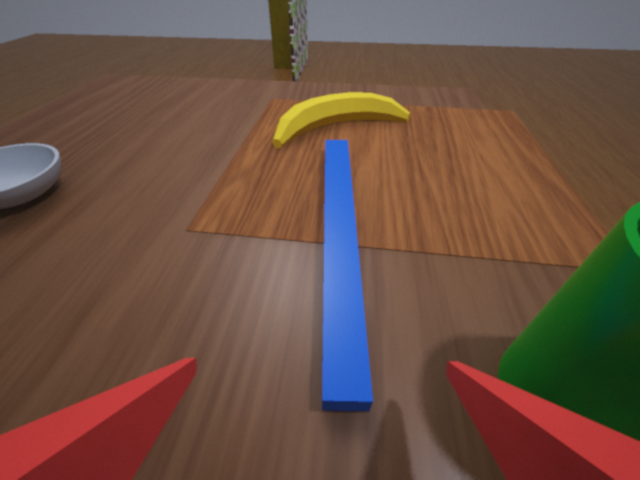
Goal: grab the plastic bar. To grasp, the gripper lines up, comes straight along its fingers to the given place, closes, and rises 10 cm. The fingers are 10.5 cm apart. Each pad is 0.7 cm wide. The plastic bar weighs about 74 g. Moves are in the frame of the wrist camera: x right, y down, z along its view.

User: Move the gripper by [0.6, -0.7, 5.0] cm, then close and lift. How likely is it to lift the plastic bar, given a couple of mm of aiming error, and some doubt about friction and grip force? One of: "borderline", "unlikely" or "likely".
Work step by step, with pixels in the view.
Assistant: Open fingertips: [241, 318] and [422, 320]
Their height above the table: 0.9 cm
Way in: clear.
The fingers overlap it by 1.0 cm from their tips.
Width at the pads: 2.3 cm
Once gripped, the pads press on it head-on.
Weight: about 74 g
Center of mass: [339, 225]
The pads can hold that.
Answer: likely

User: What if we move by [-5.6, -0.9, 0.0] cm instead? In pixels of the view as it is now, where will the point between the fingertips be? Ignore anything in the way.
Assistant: [188, 345]
